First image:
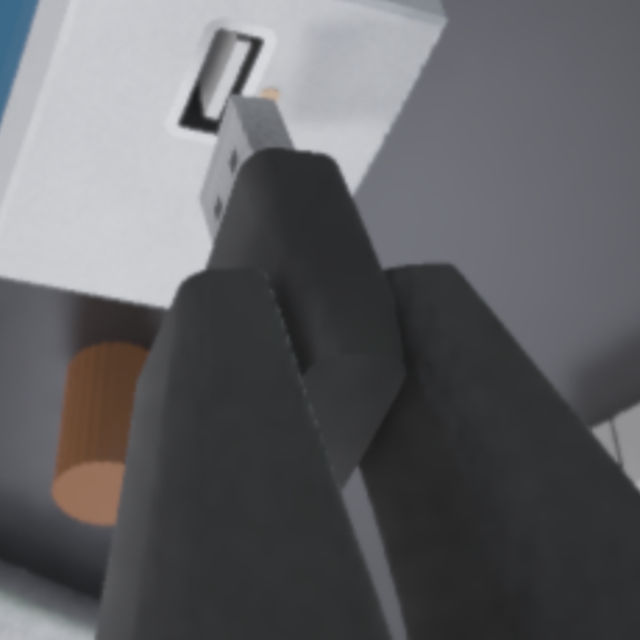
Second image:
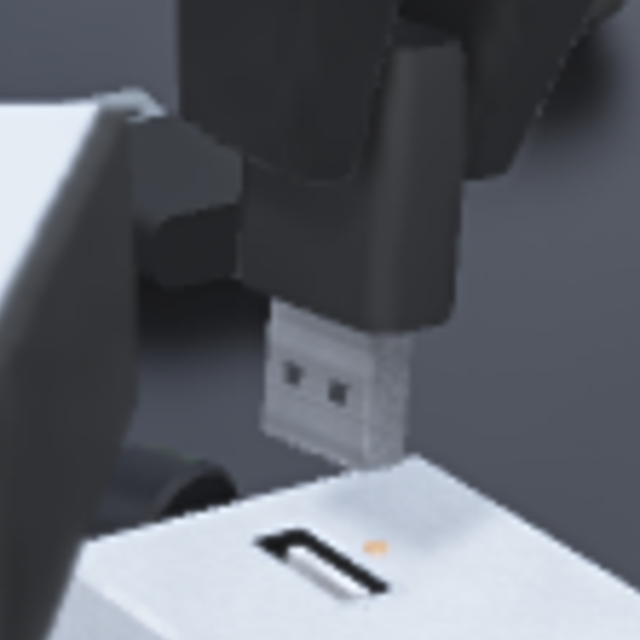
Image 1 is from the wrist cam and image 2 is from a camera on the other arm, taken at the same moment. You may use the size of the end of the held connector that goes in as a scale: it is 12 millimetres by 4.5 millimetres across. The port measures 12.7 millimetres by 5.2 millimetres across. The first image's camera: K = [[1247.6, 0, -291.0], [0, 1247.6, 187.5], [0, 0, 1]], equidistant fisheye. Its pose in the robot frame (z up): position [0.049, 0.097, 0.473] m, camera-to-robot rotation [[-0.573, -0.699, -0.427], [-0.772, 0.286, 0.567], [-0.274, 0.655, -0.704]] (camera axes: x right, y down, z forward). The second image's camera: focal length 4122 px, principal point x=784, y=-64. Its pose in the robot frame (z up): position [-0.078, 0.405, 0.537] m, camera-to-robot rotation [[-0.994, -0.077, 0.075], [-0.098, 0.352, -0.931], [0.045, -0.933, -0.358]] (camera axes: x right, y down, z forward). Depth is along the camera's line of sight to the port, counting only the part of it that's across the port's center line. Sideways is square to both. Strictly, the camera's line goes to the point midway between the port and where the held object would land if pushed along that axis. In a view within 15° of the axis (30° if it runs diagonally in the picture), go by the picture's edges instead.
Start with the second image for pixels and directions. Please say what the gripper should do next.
Tilt the held connector's tail end 6° toward the viewer, pivoting on its tip. Twist it 5° clockwise, as seen from its tail end. Then guide it straight in.
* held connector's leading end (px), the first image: x=235, y=148
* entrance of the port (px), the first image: x=220, y=83
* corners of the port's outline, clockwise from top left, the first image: x=217, y=26, x=266, y=38, x=222, y=137, x=175, y=126
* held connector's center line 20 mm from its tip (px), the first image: x=285, y=298
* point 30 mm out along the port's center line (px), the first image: x=262, y=314
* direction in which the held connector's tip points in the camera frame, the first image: [0.12, -0.62, 0.78]
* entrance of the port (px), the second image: x=321, y=565
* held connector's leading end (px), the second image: x=331, y=448
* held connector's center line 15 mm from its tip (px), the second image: x=345, y=264
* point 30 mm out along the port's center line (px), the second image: x=353, y=211
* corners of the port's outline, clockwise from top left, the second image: x=247, y=540, x=300, y=526, x=396, y=589, x=343, y=604
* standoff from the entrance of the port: 10 mm
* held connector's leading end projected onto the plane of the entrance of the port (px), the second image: x=321, y=563
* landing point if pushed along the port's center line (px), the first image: x=222, y=82
